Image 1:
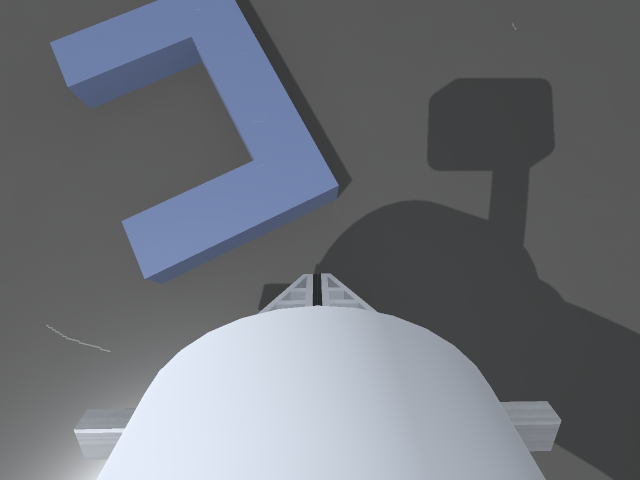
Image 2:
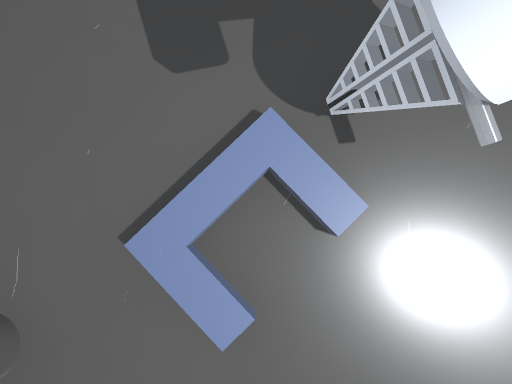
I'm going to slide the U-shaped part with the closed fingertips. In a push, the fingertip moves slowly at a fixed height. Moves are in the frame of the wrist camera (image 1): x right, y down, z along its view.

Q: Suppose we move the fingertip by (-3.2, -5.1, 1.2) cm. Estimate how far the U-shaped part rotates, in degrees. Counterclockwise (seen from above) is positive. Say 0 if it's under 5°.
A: 0
